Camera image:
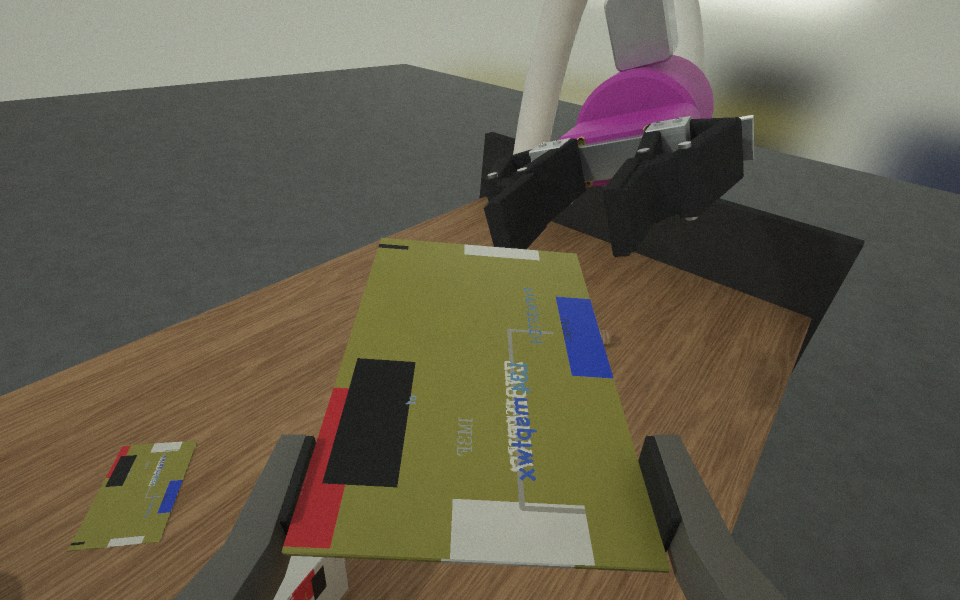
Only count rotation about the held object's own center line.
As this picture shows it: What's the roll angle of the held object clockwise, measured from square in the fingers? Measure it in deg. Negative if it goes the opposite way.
5

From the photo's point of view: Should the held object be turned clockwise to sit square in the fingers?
No
